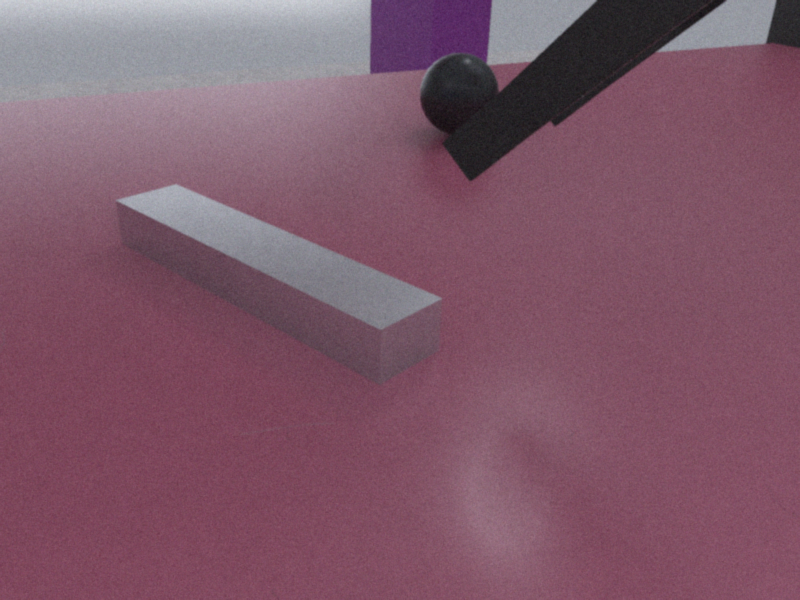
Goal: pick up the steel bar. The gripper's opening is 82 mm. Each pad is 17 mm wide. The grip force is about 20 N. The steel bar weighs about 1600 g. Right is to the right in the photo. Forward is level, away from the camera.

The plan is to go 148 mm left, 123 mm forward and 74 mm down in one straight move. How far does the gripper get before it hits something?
About 175 mm
